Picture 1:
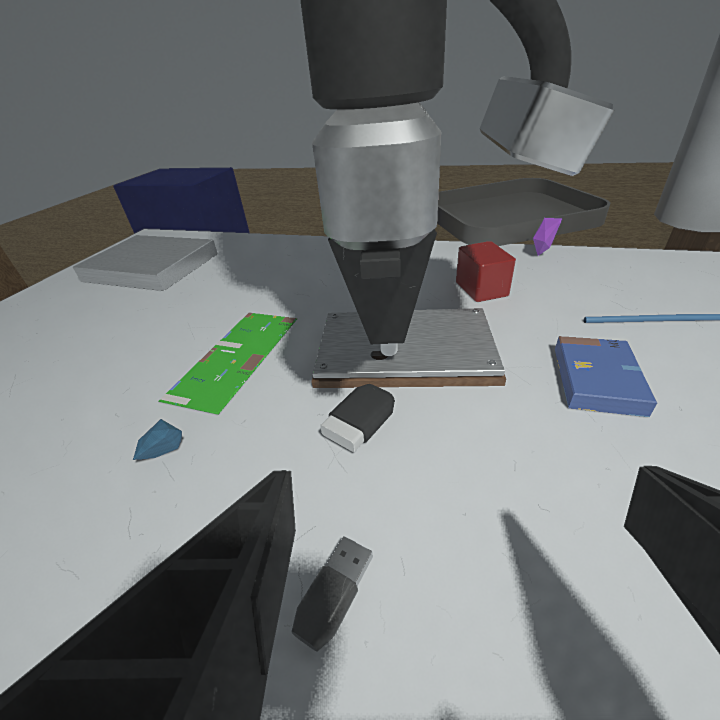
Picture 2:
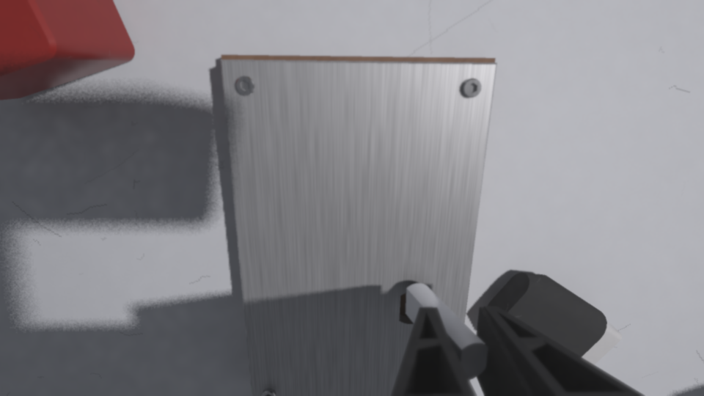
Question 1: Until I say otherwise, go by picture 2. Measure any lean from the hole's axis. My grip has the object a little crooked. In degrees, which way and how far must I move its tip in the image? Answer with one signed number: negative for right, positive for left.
-18°

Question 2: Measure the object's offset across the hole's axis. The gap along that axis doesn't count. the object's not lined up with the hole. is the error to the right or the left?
to the right

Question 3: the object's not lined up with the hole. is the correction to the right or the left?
to the left

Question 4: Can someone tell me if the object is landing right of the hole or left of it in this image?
It's landing right of it.

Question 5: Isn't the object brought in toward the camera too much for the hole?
Yes

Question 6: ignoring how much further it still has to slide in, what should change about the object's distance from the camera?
make it farther
